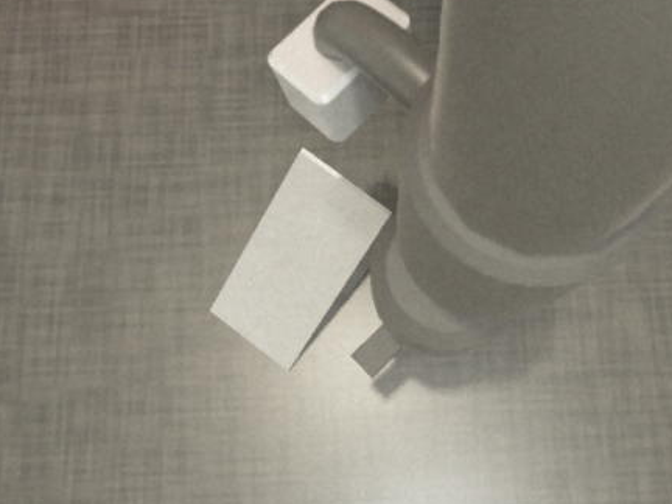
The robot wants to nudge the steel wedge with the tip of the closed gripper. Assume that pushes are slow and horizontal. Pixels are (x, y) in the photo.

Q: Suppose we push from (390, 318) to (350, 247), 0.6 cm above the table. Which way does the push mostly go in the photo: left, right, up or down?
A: up

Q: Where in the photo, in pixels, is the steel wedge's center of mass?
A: (313, 248)

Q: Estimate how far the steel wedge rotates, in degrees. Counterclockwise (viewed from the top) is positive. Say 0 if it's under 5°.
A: 11
